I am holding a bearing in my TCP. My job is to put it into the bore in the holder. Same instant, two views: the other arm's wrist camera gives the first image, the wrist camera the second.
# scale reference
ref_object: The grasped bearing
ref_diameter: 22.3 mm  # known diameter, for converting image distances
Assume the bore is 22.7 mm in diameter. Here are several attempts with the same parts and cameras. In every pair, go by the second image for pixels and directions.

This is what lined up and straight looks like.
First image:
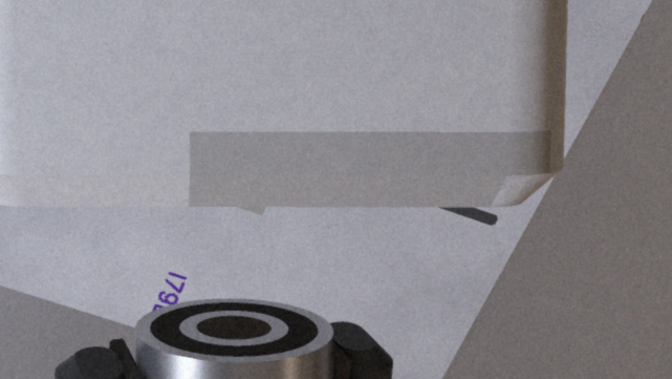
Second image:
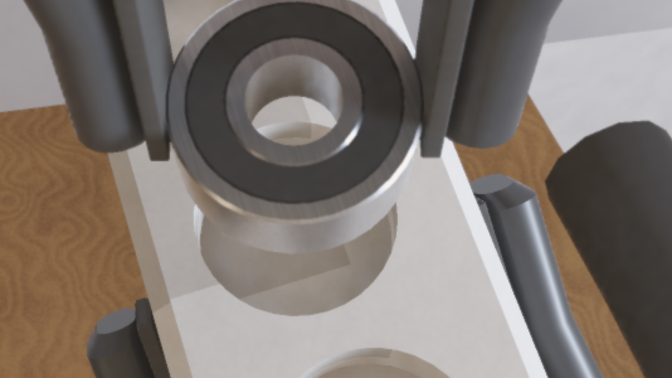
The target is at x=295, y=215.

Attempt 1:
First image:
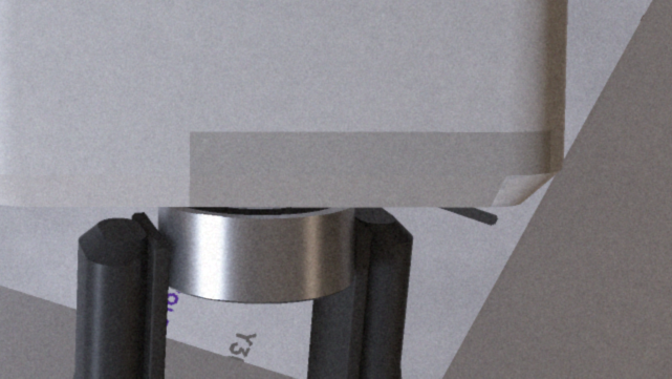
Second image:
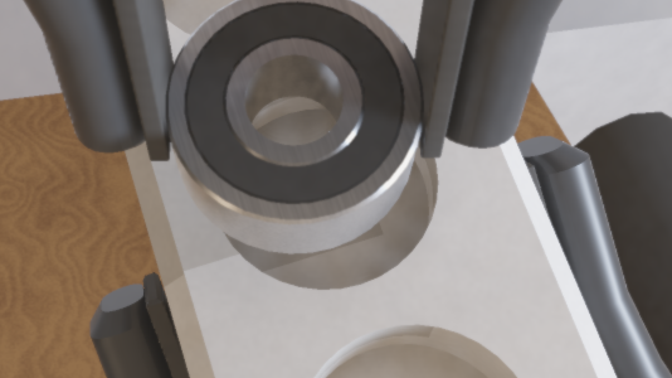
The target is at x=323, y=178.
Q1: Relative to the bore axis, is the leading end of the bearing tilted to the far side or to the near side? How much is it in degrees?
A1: 0 deg
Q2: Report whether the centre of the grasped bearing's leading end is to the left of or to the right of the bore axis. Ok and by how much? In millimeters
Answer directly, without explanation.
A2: left, 3 mm
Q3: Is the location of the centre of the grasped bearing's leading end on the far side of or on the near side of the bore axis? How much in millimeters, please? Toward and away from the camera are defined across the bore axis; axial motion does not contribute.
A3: far side, 1 mm
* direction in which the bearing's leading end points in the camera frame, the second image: [0.06, 0.36, 0.93]
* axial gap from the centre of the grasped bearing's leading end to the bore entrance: 9 mm

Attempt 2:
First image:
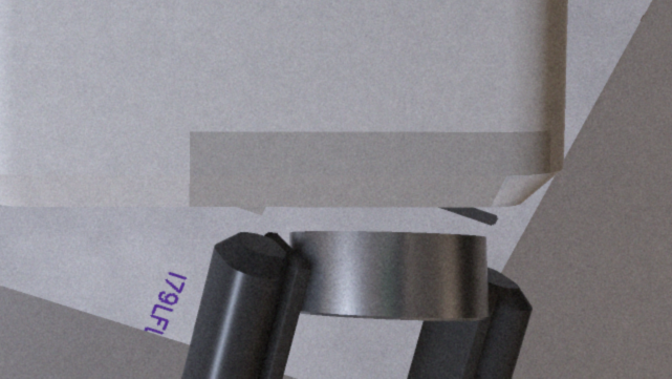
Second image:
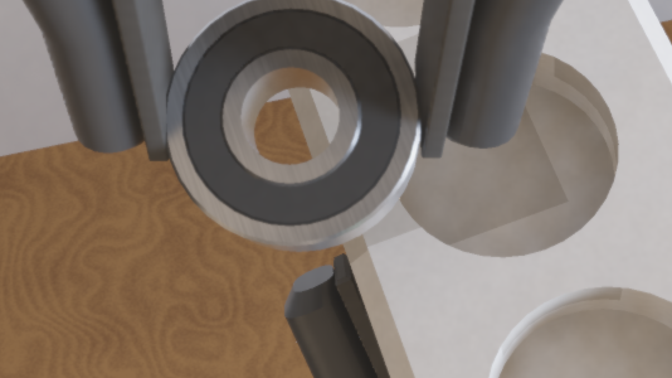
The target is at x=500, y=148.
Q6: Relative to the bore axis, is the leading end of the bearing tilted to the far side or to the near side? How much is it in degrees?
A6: far side, 14 deg
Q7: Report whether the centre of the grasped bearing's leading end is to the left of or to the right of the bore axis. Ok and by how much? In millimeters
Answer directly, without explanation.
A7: left, 18 mm
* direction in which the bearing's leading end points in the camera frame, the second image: [0.15, 0.14, 0.98]
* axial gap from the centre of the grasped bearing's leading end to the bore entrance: 14 mm

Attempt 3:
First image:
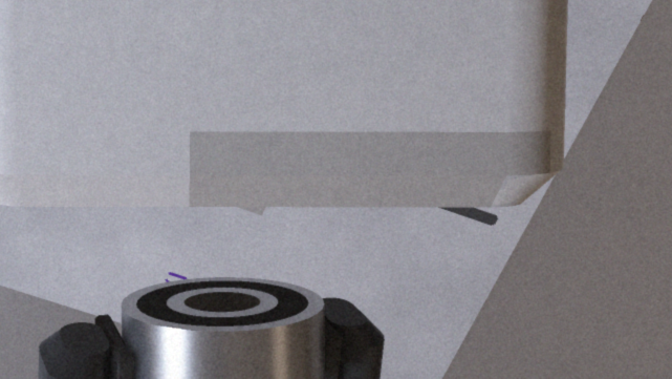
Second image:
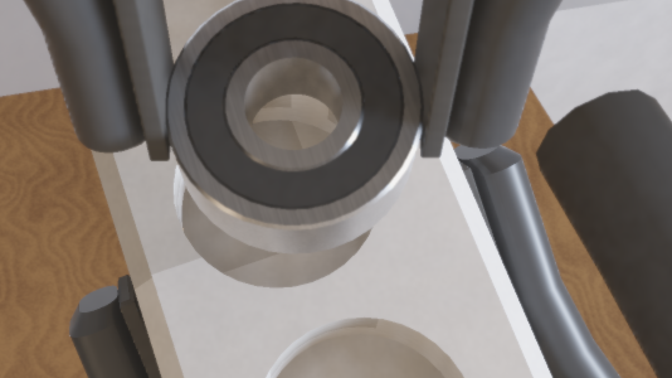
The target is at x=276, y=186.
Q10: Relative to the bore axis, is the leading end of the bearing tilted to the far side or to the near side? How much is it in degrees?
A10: far side, 2 deg
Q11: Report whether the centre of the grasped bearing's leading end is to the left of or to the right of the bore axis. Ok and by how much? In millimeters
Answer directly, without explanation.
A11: right, 2 mm
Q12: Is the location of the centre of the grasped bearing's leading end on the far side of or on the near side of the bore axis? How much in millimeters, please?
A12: near side, 2 mm
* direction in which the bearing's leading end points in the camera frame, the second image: [0.07, 0.32, 0.95]
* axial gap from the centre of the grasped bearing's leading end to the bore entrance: 20 mm

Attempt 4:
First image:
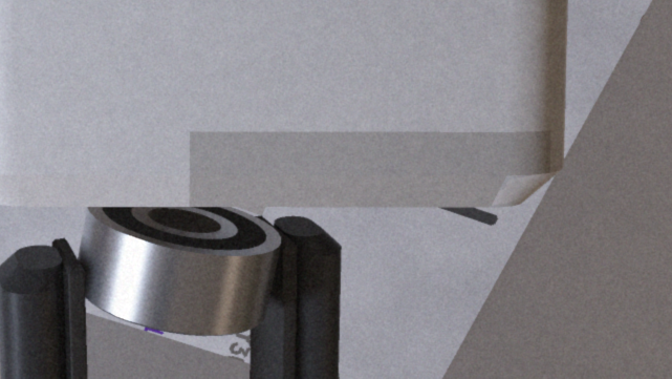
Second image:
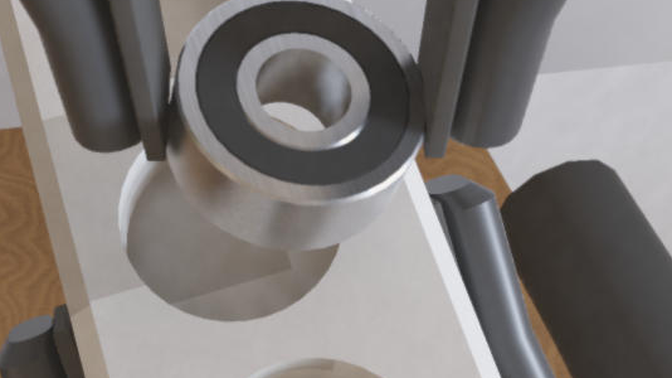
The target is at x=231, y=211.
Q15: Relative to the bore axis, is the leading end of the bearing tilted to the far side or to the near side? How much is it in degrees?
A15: near side, 7 deg
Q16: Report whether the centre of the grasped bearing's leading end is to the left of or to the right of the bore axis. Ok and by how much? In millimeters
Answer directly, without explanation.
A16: right, 5 mm
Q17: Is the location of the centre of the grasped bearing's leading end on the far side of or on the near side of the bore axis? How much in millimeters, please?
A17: far side, 3 mm
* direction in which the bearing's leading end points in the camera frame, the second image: [-0.14, 0.50, 0.85]
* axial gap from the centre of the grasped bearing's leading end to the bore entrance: 11 mm

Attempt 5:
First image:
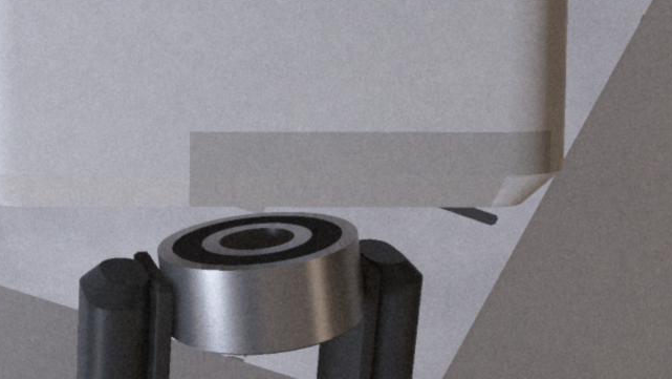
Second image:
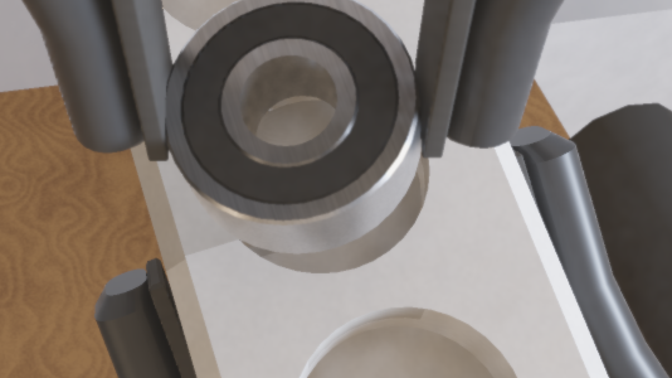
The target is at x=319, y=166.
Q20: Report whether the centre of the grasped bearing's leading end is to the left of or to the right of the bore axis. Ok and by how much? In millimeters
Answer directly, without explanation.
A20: left, 2 mm
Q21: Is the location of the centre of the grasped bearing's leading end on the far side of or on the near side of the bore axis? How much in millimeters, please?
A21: near side, 2 mm
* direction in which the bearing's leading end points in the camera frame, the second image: [0.18, 0.36, 0.92]
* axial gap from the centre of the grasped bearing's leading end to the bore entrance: 13 mm
